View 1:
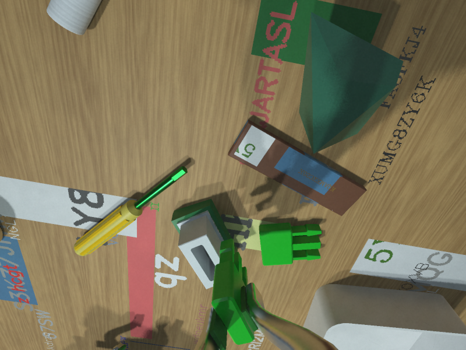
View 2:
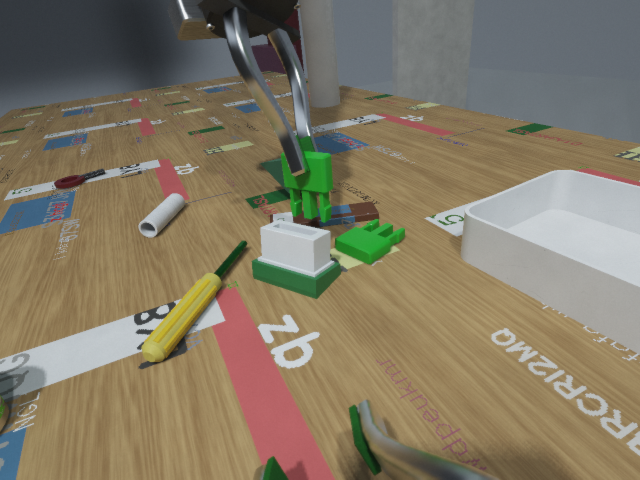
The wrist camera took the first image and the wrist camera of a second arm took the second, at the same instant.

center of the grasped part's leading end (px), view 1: (234, 256)
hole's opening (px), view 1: (206, 263)
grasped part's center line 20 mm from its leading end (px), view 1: (234, 282)
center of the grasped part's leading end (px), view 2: (311, 217)
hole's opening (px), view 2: (294, 229)
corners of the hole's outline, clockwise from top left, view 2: (272, 226), (280, 223), (318, 231), (311, 235)
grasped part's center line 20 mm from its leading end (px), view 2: (308, 188)
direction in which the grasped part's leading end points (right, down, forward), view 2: [0.08, 0.89, 0.44]
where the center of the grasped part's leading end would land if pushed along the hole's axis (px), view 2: (311, 221)
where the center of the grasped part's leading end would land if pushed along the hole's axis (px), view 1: (233, 252)

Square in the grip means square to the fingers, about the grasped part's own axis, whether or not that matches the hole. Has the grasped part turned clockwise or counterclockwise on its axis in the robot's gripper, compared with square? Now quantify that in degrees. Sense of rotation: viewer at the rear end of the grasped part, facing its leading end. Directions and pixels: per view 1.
clockwise, 10°

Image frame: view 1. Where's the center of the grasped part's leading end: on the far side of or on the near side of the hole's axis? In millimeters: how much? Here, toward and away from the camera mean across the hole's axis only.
near side, 6.2 mm

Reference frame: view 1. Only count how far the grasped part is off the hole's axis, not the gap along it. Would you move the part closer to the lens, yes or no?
No

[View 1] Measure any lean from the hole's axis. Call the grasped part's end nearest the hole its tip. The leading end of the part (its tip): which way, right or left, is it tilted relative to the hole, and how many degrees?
Right, 7°

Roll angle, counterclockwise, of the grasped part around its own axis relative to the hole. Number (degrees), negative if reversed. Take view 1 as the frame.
-2

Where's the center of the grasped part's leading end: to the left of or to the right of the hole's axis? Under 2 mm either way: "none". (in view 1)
right

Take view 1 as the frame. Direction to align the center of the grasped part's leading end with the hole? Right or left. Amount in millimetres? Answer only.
left, 17.6 mm

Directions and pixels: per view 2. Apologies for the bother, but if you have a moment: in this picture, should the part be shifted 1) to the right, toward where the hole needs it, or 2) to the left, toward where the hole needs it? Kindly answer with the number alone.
2

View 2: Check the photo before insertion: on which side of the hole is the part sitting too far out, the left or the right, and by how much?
The right, 10.7 mm
